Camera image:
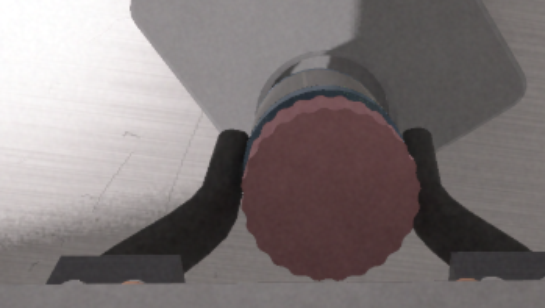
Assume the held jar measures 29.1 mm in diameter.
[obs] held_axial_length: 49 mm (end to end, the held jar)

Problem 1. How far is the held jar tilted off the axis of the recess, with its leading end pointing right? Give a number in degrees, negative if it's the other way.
-2

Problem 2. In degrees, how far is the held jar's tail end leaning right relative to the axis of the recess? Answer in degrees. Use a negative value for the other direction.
2

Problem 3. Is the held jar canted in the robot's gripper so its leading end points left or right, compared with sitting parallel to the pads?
Left

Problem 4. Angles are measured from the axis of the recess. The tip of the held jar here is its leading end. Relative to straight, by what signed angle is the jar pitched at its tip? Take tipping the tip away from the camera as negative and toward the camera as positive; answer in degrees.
-10°

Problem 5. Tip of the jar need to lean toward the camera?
Yes

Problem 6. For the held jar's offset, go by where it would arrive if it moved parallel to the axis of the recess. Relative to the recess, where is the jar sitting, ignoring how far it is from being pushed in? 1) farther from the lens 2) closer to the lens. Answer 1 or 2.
2

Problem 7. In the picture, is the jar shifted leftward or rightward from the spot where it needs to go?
It's shifted leftward.

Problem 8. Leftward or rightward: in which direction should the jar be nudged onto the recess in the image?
Rightward
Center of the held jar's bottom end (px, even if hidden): (318, 130)
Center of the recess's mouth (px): (327, 119)
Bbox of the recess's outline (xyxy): [263, 57, 389, 176]
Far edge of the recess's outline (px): (327, 176)
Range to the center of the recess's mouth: 16.4 cm
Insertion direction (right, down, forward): [-0.05, -0.32, 0.95]
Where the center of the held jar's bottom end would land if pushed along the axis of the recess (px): (318, 107)
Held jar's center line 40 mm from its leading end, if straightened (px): (318, 218)
